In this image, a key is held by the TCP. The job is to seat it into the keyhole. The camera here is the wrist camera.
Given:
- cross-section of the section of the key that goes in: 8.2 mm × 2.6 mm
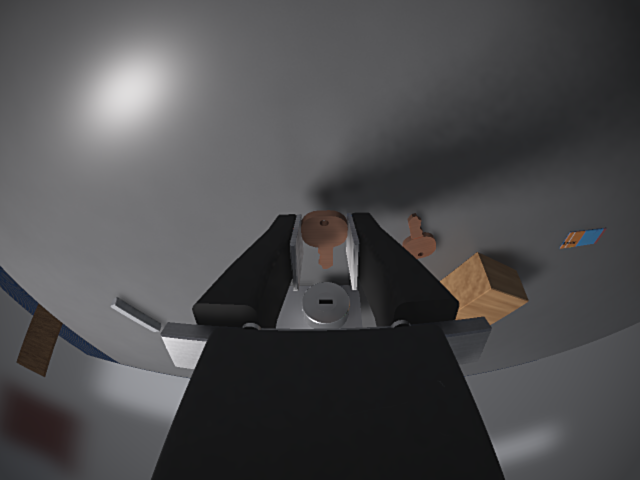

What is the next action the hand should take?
It's lined up and straight, so guide it straight in.
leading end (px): (325, 266)
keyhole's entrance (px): (325, 301)
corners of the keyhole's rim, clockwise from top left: (318, 299), (332, 299), (332, 303), (318, 304)
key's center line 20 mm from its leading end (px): (324, 242)
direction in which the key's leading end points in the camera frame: [0.04, 0.66, 0.75]
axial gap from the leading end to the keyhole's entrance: 39.8 mm
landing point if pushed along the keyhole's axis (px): (325, 302)
